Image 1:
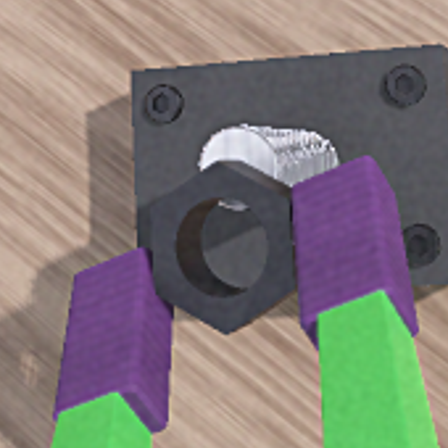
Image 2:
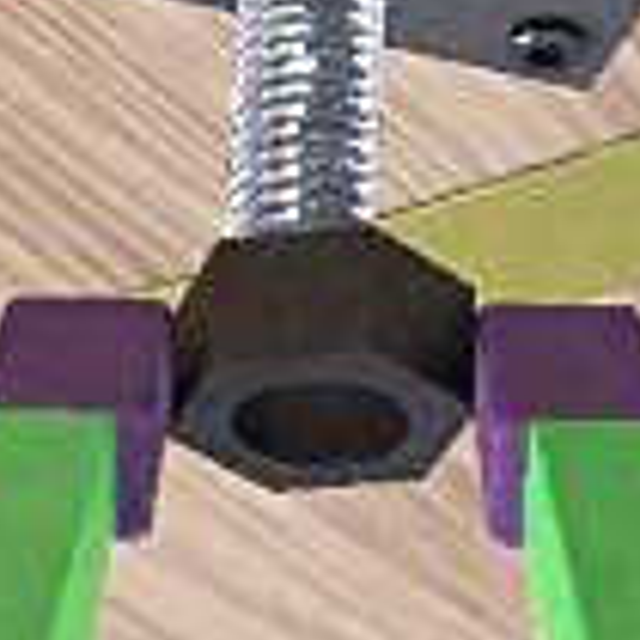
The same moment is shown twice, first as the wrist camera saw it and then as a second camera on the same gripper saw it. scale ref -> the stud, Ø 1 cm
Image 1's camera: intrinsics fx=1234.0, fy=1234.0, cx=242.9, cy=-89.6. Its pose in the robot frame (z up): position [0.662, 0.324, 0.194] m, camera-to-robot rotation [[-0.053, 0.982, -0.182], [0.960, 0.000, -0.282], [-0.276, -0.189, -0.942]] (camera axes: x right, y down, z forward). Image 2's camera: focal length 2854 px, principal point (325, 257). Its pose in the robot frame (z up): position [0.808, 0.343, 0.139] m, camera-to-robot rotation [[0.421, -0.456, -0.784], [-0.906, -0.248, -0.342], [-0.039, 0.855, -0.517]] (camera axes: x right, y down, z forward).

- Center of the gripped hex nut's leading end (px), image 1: (244, 240)
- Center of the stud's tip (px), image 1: (237, 167)
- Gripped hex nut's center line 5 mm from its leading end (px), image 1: (230, 244)
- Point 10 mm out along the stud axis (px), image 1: (212, 168)
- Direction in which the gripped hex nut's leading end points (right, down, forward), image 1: [0.30, 0.17, 0.94]
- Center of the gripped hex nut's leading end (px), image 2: (322, 298)
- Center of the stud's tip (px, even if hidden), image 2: (295, 336)
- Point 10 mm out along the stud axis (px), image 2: (288, 479)
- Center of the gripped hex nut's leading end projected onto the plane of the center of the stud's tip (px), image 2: (323, 270)
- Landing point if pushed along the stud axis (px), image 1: (248, 239)
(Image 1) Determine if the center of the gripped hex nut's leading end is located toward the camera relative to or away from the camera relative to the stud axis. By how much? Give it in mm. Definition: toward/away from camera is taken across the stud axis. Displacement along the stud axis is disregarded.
Toward, 0.3 mm
